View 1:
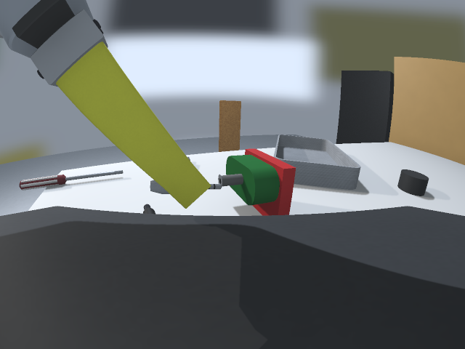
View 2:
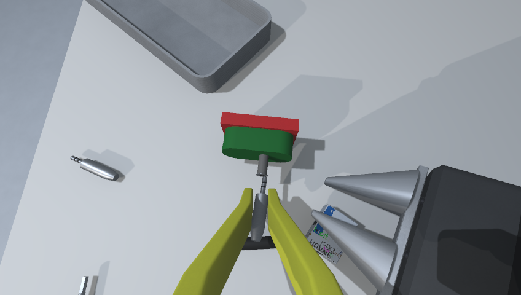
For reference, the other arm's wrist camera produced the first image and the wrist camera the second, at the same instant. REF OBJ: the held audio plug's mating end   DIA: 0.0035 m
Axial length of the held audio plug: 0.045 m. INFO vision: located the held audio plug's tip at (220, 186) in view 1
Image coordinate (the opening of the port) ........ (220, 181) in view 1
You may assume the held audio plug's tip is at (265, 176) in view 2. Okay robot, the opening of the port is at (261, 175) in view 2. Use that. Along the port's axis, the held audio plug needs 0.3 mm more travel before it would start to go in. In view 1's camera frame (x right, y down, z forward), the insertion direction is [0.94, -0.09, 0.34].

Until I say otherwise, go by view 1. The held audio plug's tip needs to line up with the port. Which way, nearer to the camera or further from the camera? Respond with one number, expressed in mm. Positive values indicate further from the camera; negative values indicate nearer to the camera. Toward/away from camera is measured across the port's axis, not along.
1.0
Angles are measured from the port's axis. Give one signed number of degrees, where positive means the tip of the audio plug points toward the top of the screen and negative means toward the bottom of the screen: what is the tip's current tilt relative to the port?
-6.3
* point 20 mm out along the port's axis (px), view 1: (190, 184)
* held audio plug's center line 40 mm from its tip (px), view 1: (158, 186)
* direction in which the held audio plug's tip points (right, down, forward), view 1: [0.94, 0.02, 0.33]
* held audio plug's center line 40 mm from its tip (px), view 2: (256, 232)
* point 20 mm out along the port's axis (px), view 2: (259, 202)
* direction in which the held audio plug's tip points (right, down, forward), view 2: [0.15, -0.89, 0.43]
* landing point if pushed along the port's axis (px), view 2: (265, 176)
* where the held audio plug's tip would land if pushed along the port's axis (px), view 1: (221, 186)
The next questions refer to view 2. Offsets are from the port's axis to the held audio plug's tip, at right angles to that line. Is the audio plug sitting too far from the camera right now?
Yes
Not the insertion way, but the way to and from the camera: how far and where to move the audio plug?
3.0 mm closer to the camera
